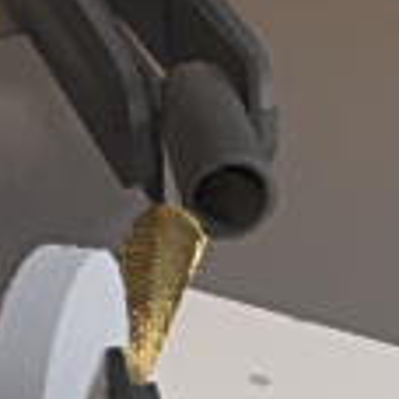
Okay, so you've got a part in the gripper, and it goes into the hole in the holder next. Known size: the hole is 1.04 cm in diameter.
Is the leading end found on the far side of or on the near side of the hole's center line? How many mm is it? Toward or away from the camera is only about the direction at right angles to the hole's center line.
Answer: 1.2 mm to the far side

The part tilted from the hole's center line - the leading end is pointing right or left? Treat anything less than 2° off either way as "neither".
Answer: right

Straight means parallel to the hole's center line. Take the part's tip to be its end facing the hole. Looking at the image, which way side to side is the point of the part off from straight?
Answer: Right

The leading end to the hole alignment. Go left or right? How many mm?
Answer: 9.2 mm right

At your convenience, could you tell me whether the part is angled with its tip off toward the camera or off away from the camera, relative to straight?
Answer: Away

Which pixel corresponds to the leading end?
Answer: x=168, y=235

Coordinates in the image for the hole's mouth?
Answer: x=230, y=199

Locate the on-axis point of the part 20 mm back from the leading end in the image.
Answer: x=129, y=315

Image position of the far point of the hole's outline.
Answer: x=239, y=231

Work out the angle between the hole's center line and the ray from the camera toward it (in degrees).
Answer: 31

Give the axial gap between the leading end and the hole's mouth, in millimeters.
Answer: 2.3

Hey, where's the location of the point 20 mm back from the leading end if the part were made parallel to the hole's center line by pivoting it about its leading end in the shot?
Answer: x=191, y=322

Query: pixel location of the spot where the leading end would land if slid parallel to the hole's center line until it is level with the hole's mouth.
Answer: x=166, y=227
